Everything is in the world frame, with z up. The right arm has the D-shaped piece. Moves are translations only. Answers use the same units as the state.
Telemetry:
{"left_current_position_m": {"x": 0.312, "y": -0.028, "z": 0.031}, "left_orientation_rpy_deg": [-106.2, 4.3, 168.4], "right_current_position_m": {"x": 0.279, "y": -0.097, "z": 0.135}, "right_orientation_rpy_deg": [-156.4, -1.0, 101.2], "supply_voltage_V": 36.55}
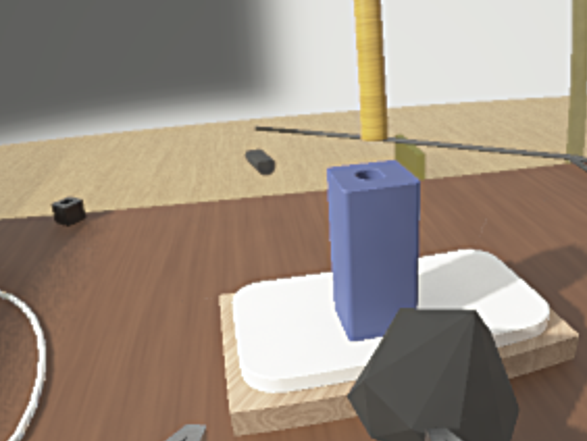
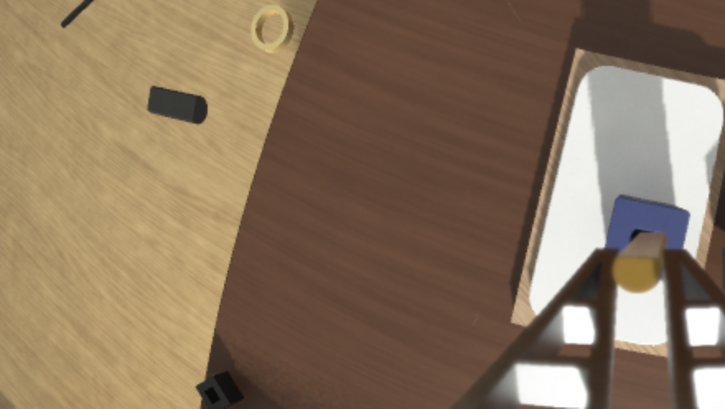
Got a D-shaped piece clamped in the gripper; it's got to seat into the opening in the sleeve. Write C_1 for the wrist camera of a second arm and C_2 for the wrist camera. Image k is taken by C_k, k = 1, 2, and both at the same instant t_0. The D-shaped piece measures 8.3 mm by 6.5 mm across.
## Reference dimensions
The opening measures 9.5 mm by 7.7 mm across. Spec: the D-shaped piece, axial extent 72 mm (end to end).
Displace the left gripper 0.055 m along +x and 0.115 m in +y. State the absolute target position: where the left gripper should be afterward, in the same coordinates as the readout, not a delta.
{"x": 0.367, "y": 0.087, "z": 0.031}
